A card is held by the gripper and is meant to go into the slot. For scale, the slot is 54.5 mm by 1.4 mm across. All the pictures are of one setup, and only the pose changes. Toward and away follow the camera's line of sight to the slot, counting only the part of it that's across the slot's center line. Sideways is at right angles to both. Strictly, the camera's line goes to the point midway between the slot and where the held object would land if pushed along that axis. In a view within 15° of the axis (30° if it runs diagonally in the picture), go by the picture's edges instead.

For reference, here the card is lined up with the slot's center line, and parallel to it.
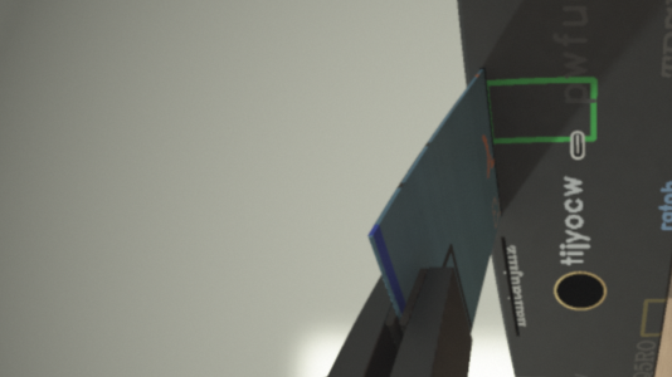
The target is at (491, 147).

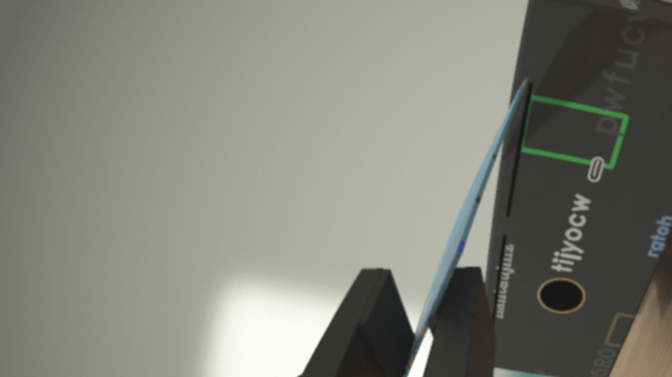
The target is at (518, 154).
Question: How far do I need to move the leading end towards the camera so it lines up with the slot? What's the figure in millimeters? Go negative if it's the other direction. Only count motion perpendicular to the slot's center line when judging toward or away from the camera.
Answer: -5
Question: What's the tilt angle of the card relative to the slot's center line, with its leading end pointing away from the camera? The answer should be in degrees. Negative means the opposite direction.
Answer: 0
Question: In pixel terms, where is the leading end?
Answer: (490, 147)
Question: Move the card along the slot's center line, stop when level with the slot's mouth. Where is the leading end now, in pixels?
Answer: (496, 134)
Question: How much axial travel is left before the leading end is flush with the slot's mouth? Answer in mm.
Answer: 11 mm

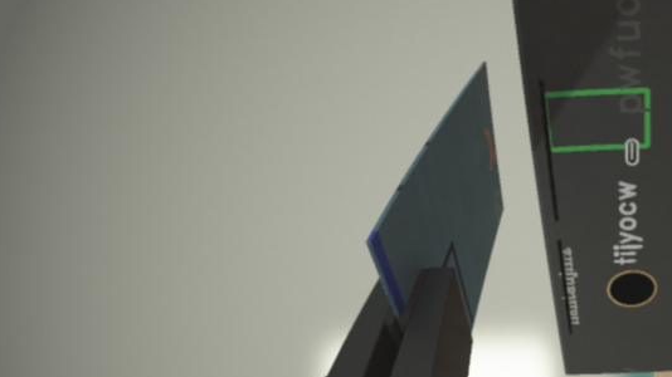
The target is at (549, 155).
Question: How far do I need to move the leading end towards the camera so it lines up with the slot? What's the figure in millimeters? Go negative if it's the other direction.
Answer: -4
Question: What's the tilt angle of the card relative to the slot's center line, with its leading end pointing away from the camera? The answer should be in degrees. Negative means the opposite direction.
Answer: -2
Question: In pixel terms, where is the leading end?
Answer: (493, 140)
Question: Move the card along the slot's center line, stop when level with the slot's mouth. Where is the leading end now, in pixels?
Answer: (497, 131)
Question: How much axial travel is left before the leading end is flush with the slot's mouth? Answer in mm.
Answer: 7 mm

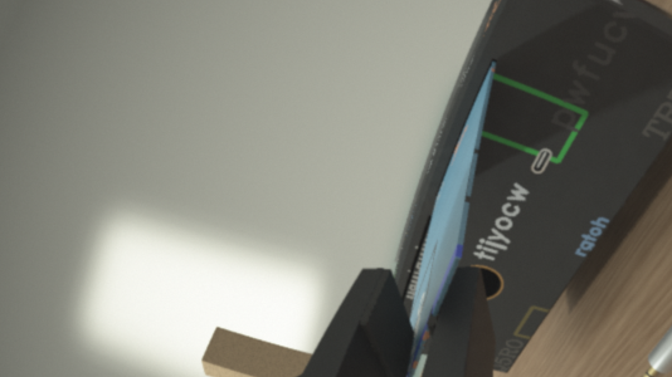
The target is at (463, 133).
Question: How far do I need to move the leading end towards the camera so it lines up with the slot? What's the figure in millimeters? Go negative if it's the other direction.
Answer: 0
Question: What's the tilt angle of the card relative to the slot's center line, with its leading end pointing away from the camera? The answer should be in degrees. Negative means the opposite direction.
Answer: 0
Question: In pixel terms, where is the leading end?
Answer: (462, 134)
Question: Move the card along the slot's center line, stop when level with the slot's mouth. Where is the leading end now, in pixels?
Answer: (463, 133)
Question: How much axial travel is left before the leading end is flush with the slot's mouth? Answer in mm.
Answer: 1 mm

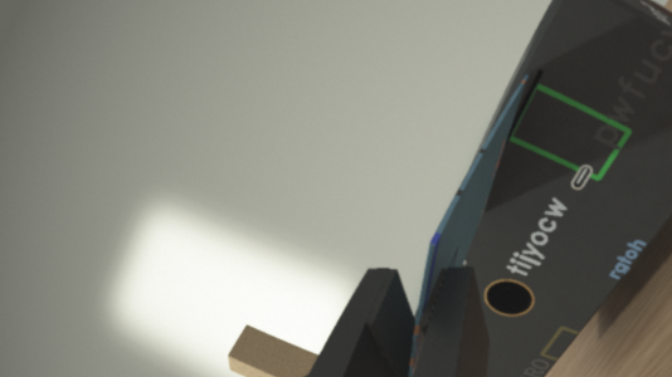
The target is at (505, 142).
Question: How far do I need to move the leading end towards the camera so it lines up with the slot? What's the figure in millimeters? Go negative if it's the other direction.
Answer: +2
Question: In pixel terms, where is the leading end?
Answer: (502, 149)
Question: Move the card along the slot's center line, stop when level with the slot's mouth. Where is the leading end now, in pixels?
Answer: (502, 148)
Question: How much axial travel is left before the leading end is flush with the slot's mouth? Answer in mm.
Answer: 1 mm

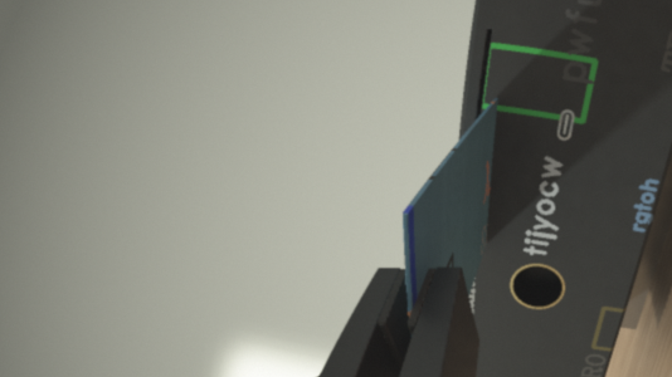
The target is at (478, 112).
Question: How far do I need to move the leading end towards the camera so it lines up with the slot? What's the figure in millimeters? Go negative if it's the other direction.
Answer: +17
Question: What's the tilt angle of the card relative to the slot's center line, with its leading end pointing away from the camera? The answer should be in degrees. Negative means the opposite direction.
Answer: +1
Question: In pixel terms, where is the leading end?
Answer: (489, 175)
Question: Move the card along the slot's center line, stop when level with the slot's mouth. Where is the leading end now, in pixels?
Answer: (489, 175)
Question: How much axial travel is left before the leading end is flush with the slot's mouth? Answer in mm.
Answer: 0 mm
